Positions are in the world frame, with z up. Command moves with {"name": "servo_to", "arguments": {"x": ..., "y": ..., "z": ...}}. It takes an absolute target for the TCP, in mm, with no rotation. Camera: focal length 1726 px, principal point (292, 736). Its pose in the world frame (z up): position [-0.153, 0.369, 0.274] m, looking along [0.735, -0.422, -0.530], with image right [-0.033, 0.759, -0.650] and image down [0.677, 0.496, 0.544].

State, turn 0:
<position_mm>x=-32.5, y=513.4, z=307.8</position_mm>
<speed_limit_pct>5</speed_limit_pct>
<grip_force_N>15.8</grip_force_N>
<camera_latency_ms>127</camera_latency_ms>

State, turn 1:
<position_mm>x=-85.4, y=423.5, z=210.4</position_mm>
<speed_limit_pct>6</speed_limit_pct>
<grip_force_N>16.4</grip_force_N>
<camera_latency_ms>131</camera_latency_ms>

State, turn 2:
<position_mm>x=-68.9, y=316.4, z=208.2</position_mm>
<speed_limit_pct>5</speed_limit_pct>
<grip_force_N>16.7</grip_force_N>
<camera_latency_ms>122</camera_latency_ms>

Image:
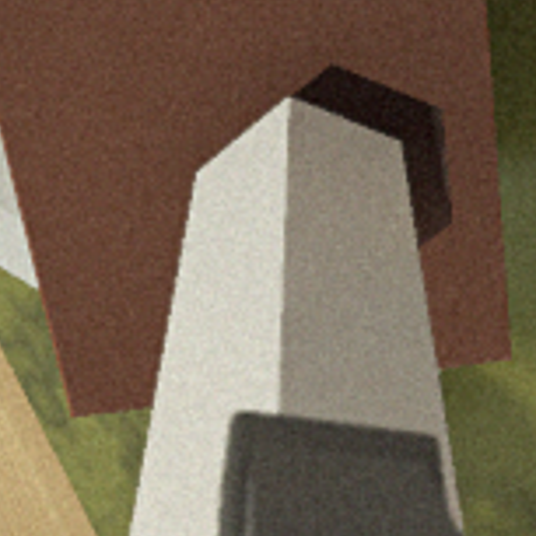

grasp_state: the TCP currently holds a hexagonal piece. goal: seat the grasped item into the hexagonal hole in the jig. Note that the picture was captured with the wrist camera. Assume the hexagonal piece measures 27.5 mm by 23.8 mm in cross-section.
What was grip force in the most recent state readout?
16.7 N

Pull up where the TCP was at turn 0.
x=-32.5, y=513.4, z=307.8
